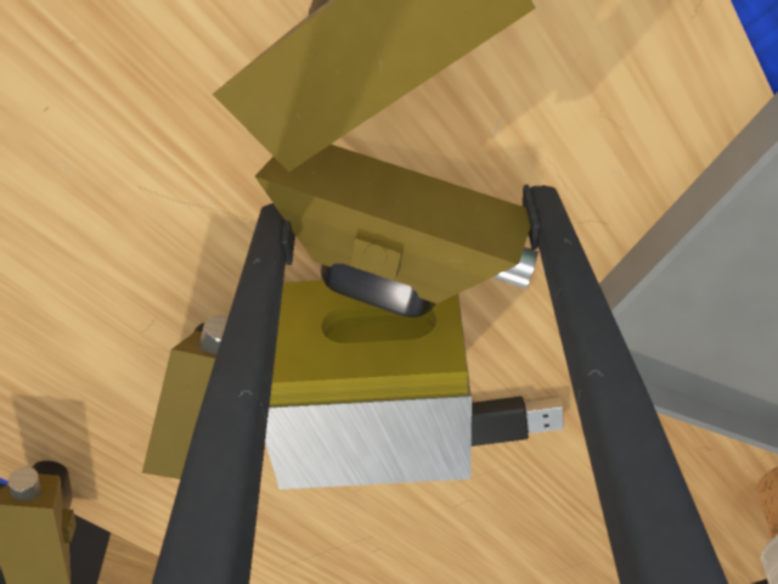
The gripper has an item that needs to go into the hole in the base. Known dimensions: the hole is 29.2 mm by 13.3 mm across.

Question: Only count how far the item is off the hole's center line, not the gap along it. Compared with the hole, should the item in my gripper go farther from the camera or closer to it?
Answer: It should go farther from the camera.

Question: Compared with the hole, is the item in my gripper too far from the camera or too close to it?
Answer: It's too close to the camera.

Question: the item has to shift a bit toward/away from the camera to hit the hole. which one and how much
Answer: away, 2.3 mm

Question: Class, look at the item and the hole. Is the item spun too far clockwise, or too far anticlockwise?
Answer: clockwise

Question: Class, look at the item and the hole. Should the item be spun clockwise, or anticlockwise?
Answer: anticlockwise

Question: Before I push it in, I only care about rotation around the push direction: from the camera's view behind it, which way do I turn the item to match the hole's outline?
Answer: Counterclockwise

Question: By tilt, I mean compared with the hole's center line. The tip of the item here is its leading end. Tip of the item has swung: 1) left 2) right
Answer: 1

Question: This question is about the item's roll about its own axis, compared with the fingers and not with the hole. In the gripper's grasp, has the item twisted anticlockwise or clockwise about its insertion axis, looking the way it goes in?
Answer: Clockwise

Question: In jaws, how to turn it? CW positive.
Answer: -18°

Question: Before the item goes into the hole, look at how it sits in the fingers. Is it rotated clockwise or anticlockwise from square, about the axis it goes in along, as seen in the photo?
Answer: It's rotated clockwise from square.

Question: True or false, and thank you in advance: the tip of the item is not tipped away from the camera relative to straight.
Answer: True

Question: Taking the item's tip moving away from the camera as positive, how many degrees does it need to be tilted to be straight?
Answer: 2°
